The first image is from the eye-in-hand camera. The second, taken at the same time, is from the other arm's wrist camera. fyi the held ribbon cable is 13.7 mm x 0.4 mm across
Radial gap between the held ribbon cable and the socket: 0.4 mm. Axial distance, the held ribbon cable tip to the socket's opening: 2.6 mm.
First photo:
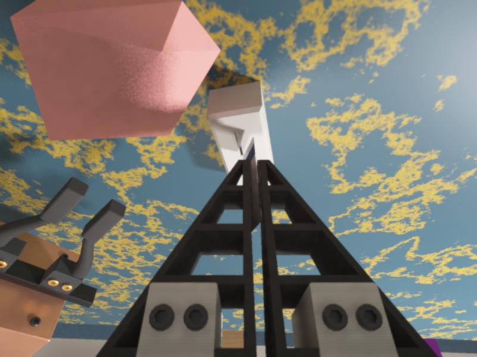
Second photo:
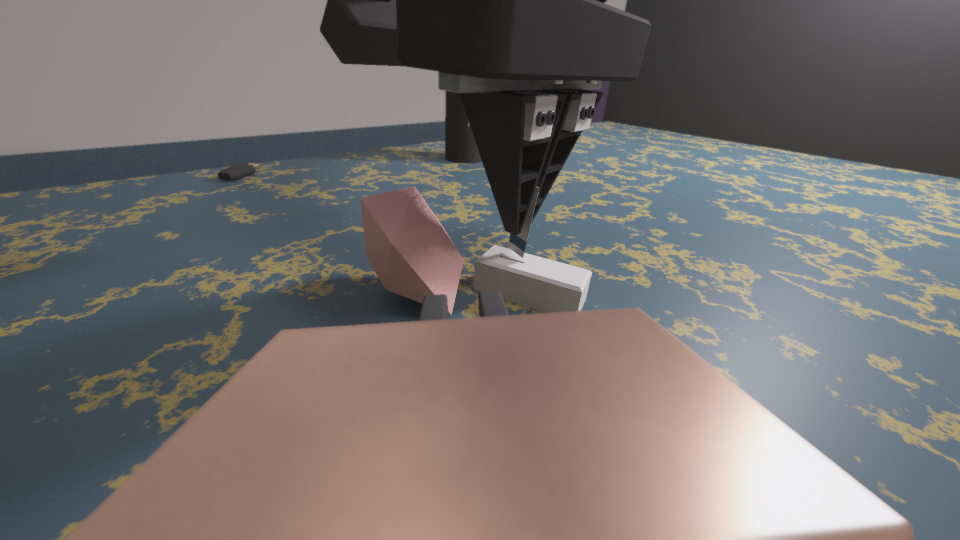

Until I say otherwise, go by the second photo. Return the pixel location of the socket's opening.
[511, 259]
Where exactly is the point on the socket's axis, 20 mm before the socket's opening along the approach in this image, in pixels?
[515, 226]
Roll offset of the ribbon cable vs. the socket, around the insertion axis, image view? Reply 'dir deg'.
cw 29
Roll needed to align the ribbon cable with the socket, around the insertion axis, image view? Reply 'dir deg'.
ccw 29
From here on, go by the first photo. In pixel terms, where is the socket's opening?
[238, 144]
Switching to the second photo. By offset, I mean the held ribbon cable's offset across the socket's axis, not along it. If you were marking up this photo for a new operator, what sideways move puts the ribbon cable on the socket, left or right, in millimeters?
Left, 1.6 mm
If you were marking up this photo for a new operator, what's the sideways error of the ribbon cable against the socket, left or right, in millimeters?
Right, 1.6 mm
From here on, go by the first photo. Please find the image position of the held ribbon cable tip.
[248, 147]
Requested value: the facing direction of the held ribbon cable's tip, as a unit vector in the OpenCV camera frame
[-0.05, -0.81, 0.59]
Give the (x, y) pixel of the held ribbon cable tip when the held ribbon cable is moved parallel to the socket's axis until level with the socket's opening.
[248, 143]
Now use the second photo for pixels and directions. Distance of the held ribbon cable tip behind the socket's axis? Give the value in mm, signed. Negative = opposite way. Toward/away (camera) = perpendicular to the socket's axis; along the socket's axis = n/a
3.9
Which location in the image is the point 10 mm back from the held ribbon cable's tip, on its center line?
[518, 236]
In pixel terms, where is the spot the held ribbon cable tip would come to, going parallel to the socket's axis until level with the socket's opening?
[514, 256]
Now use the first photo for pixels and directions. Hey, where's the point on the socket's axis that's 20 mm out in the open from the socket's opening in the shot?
[238, 177]
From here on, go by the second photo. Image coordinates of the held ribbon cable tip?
[515, 252]
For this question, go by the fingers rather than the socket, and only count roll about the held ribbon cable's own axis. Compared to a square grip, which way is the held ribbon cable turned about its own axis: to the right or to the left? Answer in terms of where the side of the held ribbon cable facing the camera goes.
left
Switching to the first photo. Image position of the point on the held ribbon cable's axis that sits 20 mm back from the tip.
[251, 183]
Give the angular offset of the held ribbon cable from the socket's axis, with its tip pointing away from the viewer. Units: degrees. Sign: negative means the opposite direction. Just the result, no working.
-5
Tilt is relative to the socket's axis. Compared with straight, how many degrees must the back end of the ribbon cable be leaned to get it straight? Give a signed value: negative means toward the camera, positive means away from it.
-5°
